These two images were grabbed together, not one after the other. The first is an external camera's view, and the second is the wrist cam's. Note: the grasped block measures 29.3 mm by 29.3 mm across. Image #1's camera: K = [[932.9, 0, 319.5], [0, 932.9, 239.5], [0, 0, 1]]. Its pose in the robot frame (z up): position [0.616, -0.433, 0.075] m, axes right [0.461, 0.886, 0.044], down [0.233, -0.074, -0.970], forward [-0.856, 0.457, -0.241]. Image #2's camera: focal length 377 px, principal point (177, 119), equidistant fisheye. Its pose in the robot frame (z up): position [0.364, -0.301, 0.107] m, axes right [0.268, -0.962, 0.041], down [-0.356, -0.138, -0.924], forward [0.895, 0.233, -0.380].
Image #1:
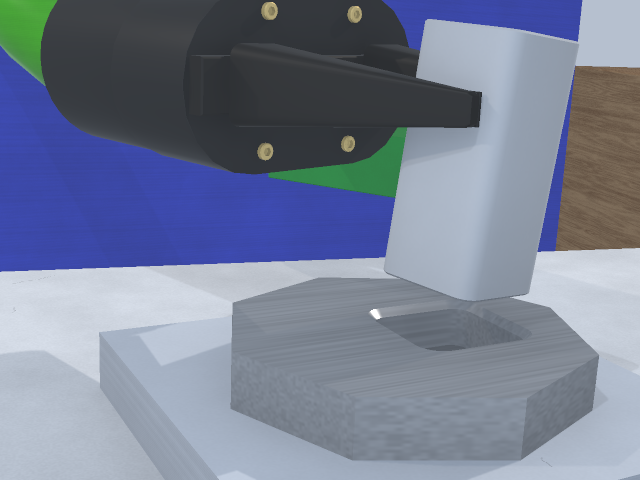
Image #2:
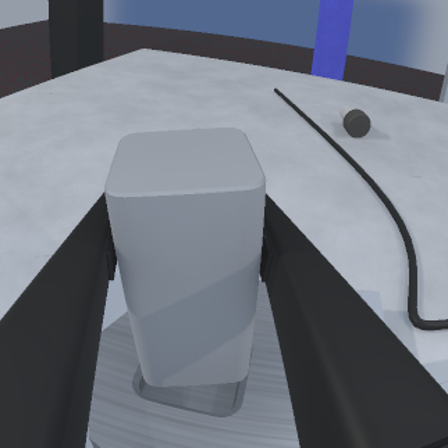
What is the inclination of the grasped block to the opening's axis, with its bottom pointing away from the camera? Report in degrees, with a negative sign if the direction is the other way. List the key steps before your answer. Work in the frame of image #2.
Bottom at (194, 346)
50 mm back along its center line: (186, 212)
If it were straight, that would be at (210, 218)
The difference has a component of 4.2 px further from the camera
At about 2.72 px/mm, that's 4.2 / 2.72 = 1.5 mm
Its top leans asin(1.5 / 50) = 2° that way, so its bottom points nearer to the camera
Answer: -2
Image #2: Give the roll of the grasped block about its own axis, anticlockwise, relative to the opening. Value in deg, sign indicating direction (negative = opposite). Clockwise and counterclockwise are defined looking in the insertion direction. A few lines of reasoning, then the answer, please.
Across its bottom, its midline runs from (147, 347) to (241, 342)
Matched to the opening, that would run from (149, 337) to (241, 352)
So it's rolled about 16° anticlockwise
Answer: +16
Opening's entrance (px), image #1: (448, 323)
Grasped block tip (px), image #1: (455, 282)
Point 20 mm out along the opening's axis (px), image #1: (454, 249)
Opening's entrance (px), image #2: (195, 364)
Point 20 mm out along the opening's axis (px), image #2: (200, 330)
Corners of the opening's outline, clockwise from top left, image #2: (163, 320), (248, 338), (233, 414), (134, 390)
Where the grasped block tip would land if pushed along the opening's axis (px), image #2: (191, 363)
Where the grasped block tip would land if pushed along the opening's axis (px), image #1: (452, 323)
